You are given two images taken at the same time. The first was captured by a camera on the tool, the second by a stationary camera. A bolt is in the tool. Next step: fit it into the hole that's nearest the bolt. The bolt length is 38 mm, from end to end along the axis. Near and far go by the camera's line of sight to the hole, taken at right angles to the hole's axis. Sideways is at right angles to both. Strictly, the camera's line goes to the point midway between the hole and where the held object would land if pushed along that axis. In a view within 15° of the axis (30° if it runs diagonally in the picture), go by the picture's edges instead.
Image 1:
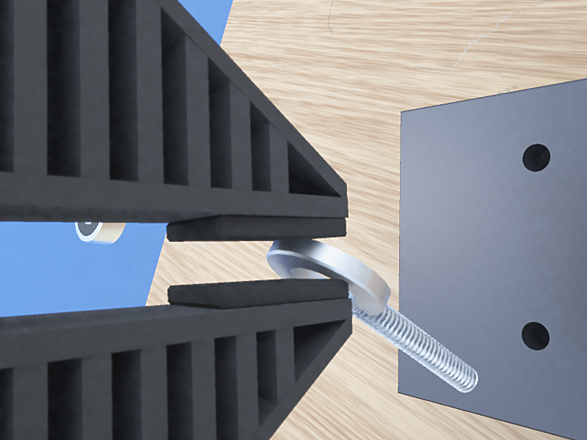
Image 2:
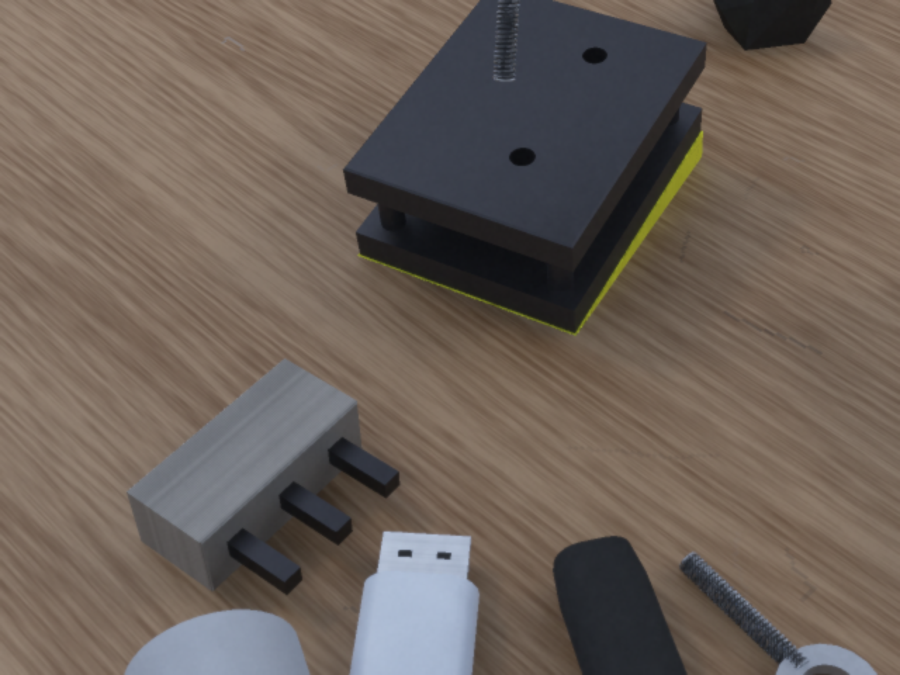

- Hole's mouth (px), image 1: x=535, y=336
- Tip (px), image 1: x=467, y=380
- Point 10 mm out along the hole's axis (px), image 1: x=507, y=343
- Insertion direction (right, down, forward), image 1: [0.74, 0.02, 0.68]
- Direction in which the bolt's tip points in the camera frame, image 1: [0.71, 0.55, 0.44]
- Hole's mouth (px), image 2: x=522, y=156
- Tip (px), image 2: x=503, y=80
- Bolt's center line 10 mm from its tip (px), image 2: x=507, y=20
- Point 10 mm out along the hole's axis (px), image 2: x=519, y=116
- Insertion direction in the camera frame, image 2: [0.09, 0.62, 0.78]
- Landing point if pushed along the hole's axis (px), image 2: x=510, y=170
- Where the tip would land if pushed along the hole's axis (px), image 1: x=533, y=359

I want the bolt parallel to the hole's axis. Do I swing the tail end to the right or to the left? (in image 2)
Left

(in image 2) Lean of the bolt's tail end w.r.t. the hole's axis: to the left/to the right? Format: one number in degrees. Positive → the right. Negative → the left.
8

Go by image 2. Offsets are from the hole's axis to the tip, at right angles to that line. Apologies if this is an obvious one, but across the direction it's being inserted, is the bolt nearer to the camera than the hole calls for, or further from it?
nearer

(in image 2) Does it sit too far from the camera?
No.

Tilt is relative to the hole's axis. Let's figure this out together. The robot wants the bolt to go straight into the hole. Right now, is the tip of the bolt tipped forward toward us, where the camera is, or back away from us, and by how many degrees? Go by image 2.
Forward toward us, 33 degrees.
